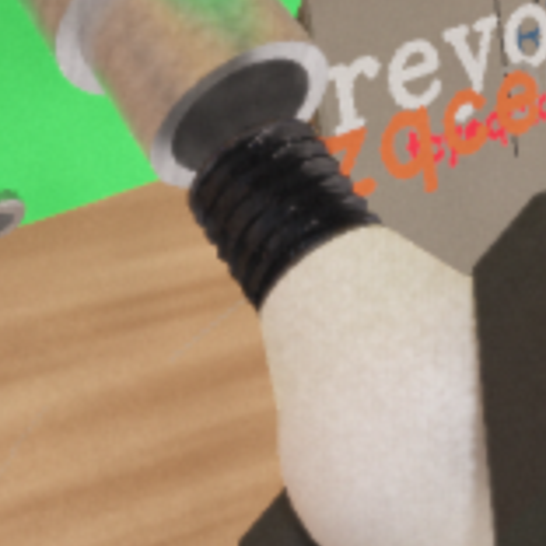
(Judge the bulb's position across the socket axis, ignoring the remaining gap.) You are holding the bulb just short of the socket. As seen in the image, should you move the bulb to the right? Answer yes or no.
Yes
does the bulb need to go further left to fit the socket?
no
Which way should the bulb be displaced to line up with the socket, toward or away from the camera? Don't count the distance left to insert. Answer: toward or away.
toward
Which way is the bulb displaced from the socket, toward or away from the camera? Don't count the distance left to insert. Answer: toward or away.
away
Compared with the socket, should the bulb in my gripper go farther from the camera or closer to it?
It should go closer to the camera.
